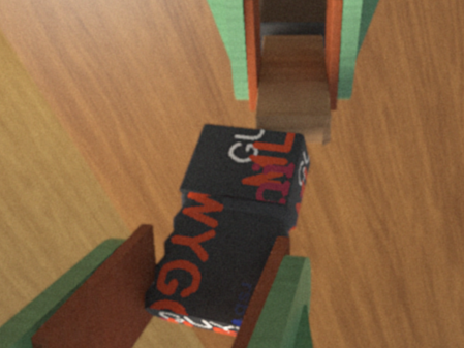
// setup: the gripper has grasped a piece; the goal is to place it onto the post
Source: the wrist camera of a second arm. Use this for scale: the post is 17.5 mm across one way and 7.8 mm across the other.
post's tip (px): (293, 134)
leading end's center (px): (258, 143)
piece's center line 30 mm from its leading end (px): (216, 281)
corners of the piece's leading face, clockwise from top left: (202, 122), (304, 133), (311, 163), (218, 152)
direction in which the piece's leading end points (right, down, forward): [0.22, -0.81, 0.55]
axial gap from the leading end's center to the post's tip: 6.2 mm
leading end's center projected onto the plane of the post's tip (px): (259, 126)

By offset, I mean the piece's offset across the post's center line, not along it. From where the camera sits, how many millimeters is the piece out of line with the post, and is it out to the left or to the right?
7.7 mm, to the left

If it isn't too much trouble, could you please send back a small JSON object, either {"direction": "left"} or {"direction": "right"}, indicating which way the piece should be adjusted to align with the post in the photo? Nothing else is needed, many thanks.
{"direction": "right"}

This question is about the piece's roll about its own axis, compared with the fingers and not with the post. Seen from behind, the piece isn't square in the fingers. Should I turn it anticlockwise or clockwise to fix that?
clockwise

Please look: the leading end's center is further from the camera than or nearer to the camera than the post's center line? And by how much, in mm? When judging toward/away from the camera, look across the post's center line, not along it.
nearer, 1.9 mm

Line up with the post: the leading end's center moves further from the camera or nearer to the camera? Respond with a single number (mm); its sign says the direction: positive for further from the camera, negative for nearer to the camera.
1.9

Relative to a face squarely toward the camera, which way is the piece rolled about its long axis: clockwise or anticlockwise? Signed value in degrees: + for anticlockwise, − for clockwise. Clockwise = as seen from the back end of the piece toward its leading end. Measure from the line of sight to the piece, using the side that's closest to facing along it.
20

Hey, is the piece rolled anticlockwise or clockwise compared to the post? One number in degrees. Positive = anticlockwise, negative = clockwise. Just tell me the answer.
6

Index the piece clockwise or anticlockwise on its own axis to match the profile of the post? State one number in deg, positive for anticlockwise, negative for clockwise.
-6

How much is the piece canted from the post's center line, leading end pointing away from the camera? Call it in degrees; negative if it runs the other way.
-22

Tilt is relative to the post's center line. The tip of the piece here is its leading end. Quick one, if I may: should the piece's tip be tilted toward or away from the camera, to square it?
Away
